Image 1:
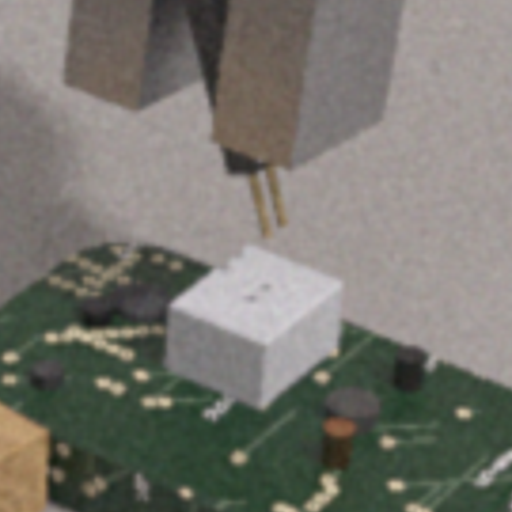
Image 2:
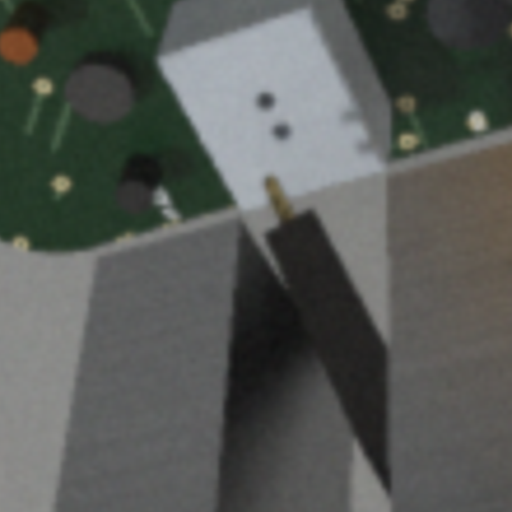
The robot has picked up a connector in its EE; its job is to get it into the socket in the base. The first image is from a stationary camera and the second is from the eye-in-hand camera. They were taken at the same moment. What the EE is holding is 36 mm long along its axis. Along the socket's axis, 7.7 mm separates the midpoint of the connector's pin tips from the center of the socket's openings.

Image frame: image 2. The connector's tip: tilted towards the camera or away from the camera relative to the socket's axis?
Away

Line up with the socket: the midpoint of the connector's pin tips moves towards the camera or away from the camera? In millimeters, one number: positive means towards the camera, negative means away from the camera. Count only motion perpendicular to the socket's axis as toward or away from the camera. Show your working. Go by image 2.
Image 2: tip at (278, 197), socket at (274, 117)
Image 1: tip at (275, 230), socket at (256, 291)
Let g be the gap along the axis, d the offset away from image 2's camera, and s the offset to the right in image 2
s ≈ 1.4 mm
In image 2 it looks 6.7 mm out along the axis: 0.58 g + 0.82 d - 0.01 s = 6.7
In image 1 it looks 7.9 mm out along the axis: 0.84 g + 0.25 d + 0.48 s = 7.9
Solving: g = 7.8 mm, d = 2.7 mm
So: 2.7

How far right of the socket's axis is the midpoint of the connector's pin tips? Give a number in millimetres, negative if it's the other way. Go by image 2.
1.4

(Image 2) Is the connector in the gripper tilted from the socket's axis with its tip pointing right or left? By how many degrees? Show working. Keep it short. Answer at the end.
Tip at (278, 197)
30 mm back along its center line: (386, 417)
If it were straight, that would be at (237, 466)
The difference has a component of 138.3 px right
At about 14.6 px/mm, that's 138.3 / 14.6 = 9.5 mm
Its rear end leans asin(9.5 / 30) = 18° that way, so its tip points left
So: 18° left
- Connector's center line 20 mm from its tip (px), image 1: (239, 83)
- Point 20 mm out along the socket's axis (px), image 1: (267, 156)
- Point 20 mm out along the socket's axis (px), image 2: (248, 265)
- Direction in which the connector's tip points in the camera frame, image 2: [-0.28, -0.52, 0.81]
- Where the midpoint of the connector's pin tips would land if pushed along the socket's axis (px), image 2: (286, 144)
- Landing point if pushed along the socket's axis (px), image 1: (271, 281)
